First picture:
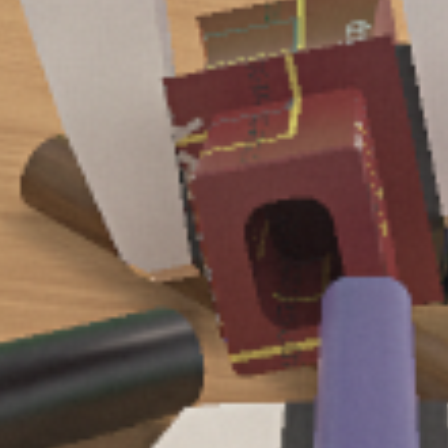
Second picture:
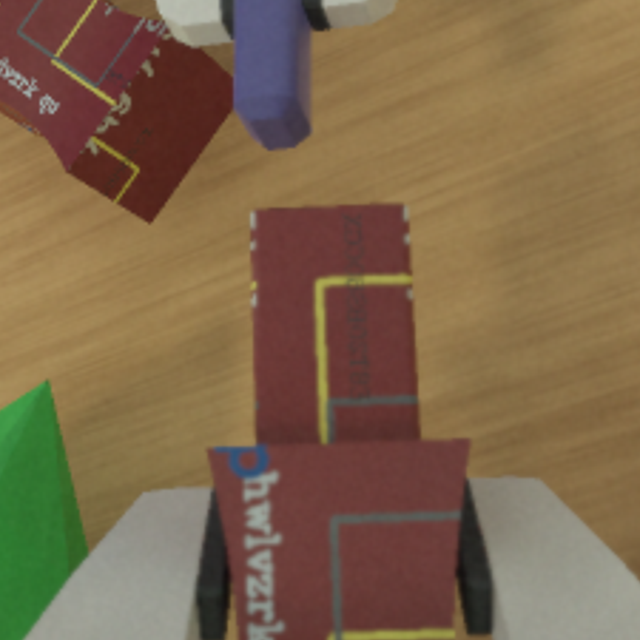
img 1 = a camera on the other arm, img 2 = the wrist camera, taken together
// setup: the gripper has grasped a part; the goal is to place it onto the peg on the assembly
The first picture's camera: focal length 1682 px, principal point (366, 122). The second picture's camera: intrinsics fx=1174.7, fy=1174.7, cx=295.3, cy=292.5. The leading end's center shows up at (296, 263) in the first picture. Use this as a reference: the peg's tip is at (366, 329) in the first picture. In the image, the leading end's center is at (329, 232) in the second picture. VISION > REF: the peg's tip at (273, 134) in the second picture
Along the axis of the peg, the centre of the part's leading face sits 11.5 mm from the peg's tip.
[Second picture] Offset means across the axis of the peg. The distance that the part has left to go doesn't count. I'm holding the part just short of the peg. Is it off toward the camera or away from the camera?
It's off toward the camera.
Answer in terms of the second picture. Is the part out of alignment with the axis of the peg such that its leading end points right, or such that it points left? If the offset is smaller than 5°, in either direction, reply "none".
none
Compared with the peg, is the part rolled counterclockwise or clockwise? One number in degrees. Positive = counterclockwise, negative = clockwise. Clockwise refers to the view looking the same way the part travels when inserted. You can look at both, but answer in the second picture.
-11.1
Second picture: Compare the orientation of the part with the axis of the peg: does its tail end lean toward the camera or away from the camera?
Away
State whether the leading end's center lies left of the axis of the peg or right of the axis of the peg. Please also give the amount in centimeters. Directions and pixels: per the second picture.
Right, 0.56 cm
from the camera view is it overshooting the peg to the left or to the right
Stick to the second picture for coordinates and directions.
to the right
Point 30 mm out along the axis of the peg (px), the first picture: (366, 183)
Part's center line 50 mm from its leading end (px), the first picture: (312, 123)
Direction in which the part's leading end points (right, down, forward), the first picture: [0.00, 0.23, -0.97]
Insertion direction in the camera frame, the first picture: [0.00, 0.34, -0.94]
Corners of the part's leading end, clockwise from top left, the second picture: (248, 208), (408, 201), (399, 252), (262, 258)
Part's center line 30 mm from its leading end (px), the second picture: (342, 541)
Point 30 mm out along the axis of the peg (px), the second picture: (272, 418)
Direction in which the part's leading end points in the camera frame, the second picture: [-0.03, -0.97, 0.22]
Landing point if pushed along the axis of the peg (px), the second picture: (328, 127)
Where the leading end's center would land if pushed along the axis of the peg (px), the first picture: (290, 326)
